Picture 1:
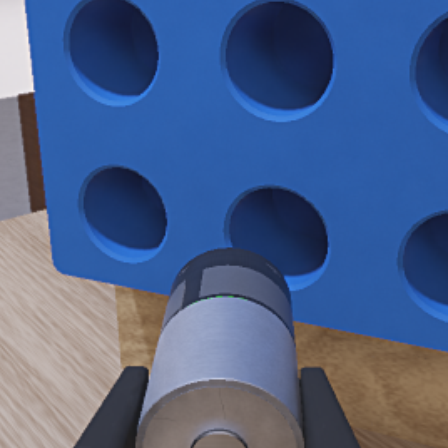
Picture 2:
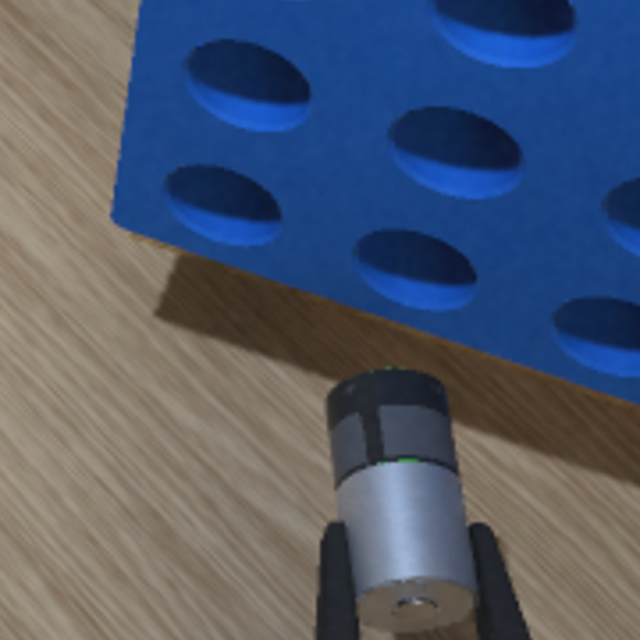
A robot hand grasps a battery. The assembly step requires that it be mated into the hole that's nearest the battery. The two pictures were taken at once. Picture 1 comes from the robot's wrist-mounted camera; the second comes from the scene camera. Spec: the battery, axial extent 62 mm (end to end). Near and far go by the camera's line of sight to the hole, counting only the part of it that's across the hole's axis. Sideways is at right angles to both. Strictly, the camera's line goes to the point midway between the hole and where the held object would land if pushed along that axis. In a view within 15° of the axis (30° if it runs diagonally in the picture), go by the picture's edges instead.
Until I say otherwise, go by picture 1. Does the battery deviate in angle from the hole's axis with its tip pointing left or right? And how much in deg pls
Left, 17 degrees
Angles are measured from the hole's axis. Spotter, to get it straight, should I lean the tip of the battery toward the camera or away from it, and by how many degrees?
Toward the camera, 15°
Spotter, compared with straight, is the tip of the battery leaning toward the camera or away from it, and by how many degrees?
Away from the camera, 15°
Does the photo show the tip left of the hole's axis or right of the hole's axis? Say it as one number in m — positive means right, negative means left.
0.0027
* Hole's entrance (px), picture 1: (275, 239)
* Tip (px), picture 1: (230, 303)
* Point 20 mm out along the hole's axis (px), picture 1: (252, 264)
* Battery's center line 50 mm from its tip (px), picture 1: (222, 417)
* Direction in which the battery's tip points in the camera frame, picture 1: [0.03, -0.32, 0.95]
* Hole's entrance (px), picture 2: (415, 270)
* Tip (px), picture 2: (385, 398)
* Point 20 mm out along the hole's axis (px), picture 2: (396, 326)
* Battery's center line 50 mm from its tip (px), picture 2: (409, 567)
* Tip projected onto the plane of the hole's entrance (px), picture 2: (425, 274)
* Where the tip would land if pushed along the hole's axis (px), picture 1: (284, 241)
